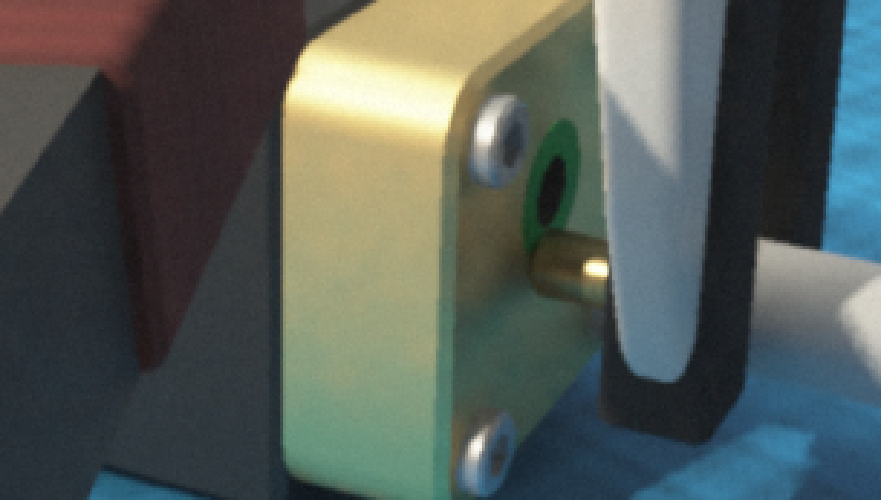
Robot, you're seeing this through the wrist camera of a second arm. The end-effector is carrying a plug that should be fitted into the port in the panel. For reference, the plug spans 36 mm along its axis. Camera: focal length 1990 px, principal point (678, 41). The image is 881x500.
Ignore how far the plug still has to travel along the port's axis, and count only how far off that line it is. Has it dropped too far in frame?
Yes
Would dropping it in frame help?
No
